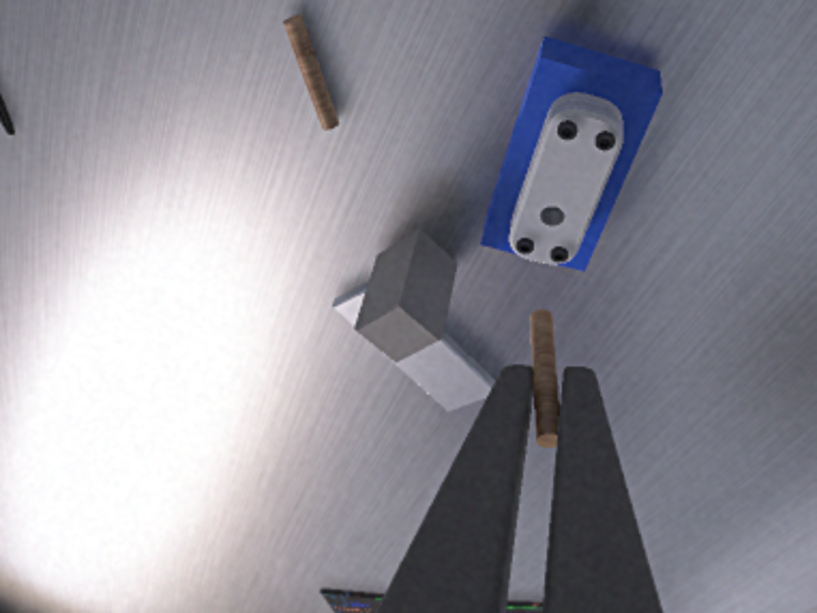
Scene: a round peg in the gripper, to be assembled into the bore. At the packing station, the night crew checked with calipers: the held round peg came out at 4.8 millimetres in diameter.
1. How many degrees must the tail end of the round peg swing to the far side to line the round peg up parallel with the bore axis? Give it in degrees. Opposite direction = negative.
-2
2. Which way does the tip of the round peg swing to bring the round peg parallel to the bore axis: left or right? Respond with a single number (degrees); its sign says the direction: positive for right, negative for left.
6
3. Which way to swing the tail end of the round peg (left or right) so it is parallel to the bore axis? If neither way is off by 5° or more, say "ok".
Left
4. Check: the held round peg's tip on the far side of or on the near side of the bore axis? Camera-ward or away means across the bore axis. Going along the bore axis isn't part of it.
Near side
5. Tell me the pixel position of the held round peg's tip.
(541,316)
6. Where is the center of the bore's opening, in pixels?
(552,216)
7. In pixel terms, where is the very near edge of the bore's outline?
(553,206)
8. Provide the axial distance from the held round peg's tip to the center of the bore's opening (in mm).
35.8 mm
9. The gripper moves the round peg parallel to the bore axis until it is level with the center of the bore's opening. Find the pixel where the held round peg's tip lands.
(550,210)
